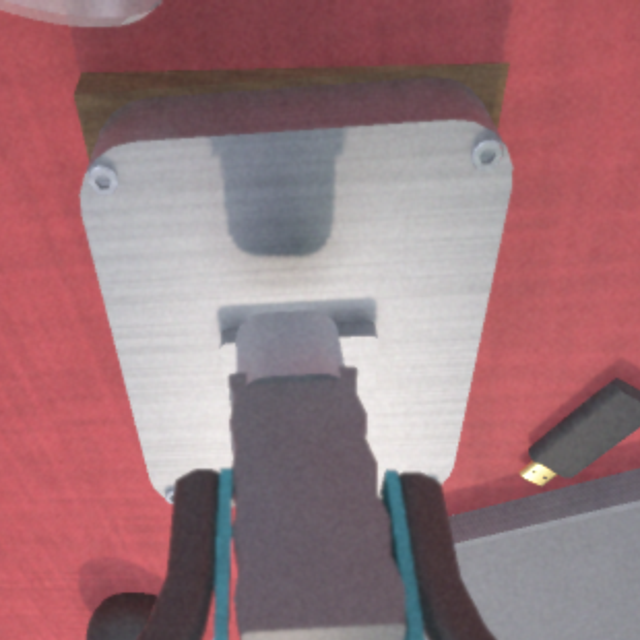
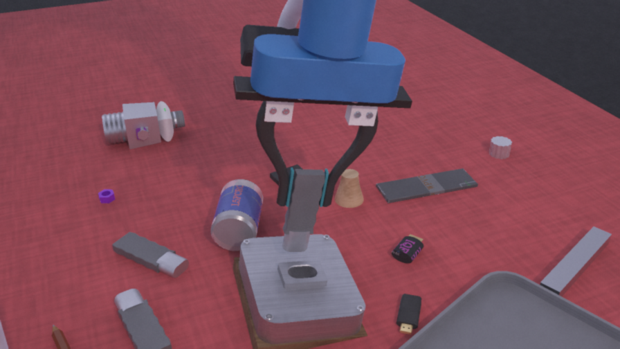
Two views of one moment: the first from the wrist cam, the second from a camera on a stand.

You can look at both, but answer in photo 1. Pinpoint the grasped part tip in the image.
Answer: (286, 335)
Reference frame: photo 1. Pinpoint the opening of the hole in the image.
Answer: (299, 386)
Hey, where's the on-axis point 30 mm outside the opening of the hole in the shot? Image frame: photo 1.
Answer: (305, 491)
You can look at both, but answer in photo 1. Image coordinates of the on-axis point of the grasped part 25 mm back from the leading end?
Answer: (297, 427)
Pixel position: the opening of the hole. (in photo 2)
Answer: (302, 271)
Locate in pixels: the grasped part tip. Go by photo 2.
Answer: (294, 247)
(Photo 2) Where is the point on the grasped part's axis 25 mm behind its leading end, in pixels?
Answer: (300, 219)
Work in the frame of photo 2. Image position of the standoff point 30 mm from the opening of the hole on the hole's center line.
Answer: (308, 237)
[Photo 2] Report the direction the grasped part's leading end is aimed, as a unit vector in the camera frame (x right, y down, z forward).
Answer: [-0.18, 0.85, 0.49]
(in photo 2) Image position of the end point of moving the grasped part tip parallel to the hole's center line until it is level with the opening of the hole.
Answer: (293, 255)
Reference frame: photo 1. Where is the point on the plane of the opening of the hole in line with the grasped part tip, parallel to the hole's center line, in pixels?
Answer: (285, 311)
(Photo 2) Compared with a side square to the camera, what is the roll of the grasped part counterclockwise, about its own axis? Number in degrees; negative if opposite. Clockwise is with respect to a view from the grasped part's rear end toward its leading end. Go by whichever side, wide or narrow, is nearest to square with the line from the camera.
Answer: +20
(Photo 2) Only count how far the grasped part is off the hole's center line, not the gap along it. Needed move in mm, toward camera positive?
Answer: 16.3 mm
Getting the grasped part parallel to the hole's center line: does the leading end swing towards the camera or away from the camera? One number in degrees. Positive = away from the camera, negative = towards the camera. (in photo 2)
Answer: +1
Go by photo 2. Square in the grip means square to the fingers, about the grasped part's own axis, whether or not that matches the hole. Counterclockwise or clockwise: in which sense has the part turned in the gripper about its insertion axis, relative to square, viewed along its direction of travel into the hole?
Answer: Counterclockwise
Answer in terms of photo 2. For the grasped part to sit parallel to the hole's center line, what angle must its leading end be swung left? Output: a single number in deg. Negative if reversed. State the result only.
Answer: -2
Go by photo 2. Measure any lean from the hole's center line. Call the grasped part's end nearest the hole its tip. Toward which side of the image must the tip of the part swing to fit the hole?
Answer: Right
